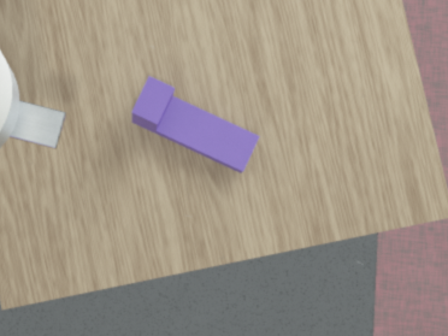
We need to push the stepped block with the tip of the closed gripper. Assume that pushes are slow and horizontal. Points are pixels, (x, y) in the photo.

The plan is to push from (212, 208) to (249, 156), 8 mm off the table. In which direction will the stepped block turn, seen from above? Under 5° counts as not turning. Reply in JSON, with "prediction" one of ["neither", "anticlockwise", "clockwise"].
{"prediction": "anticlockwise"}
